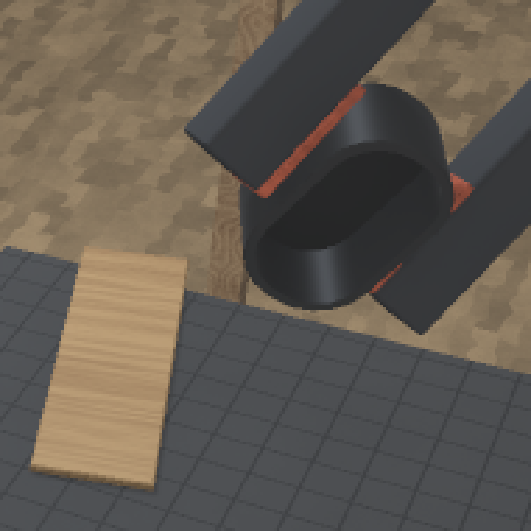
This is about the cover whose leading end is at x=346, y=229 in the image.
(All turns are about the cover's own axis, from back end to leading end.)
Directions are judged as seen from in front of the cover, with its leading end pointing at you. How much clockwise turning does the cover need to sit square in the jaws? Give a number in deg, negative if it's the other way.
8

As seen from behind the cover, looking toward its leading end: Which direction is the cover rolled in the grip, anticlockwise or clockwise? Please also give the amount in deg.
clockwise, 8°

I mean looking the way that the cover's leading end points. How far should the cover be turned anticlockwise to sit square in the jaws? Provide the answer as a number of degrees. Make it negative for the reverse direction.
8

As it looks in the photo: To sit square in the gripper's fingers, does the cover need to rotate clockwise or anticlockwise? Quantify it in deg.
clockwise, 8°
